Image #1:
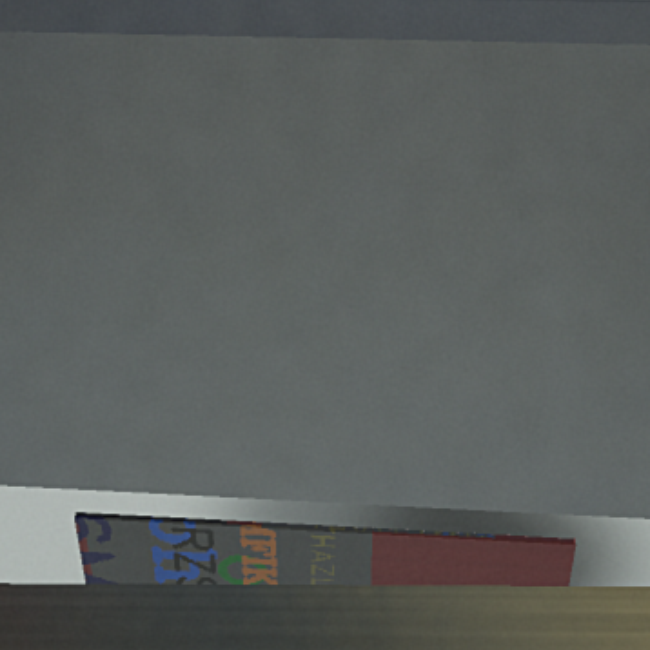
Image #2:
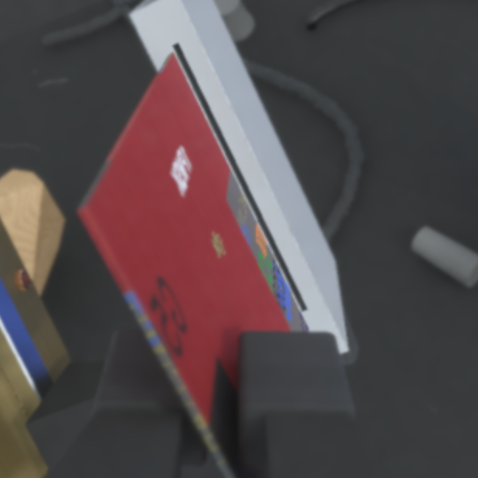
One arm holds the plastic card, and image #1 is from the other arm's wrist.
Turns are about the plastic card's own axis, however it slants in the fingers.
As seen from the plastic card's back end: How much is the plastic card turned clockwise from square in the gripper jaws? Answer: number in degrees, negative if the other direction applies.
-27

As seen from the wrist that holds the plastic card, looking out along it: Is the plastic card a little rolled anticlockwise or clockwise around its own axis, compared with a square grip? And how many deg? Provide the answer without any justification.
27 degrees anticlockwise

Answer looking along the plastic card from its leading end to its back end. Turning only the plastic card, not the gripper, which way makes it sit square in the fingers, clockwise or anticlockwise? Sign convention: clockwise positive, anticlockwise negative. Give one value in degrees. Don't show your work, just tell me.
-27

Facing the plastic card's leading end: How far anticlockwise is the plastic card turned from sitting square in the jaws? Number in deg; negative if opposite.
-27
